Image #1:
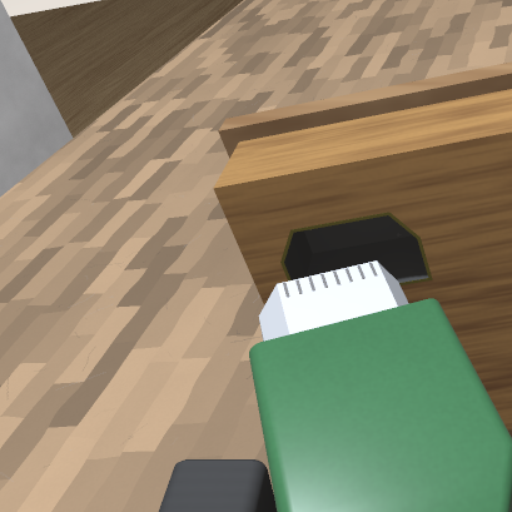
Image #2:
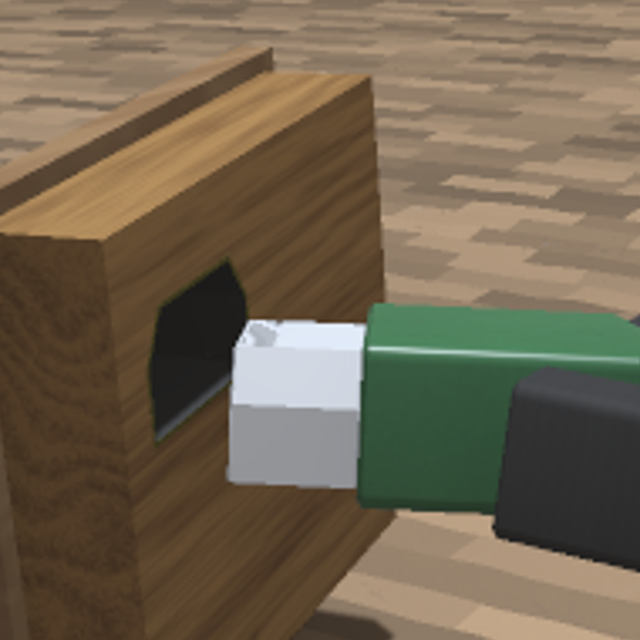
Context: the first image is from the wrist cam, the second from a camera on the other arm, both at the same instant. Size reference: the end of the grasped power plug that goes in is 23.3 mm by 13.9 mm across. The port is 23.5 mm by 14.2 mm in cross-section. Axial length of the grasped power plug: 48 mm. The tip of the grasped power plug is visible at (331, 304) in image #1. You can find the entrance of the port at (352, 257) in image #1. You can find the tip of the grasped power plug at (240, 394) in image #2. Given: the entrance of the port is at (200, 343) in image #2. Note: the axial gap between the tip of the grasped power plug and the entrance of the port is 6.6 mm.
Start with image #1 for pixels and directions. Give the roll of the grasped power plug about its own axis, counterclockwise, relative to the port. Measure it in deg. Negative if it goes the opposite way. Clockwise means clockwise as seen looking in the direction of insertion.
-12
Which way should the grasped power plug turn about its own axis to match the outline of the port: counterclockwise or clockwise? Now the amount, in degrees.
counterclockwise, 12 degrees
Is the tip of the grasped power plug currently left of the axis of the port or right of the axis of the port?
left
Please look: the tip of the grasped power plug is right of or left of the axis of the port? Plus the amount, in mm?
left, 1.8 mm
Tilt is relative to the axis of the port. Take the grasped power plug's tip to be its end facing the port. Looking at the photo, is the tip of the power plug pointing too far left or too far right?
It's pointing too far left.
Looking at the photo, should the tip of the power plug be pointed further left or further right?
It should be pointed further right.
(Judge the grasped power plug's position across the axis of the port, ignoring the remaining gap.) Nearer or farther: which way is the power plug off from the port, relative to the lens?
Farther
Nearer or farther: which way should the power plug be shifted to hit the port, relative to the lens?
Nearer
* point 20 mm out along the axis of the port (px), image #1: (335, 341)
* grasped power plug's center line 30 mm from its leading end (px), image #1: (380, 448)
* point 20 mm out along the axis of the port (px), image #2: (364, 360)
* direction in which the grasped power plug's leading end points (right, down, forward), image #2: [-0.98, -0.05, 0.18]
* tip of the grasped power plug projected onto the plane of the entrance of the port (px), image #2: (187, 388)
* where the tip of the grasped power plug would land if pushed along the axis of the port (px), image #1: (336, 278)
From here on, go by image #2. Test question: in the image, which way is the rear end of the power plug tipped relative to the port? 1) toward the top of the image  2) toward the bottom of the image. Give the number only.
1
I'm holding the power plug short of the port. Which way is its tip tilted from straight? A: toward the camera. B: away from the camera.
A
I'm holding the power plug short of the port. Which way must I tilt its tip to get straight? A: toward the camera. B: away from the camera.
B
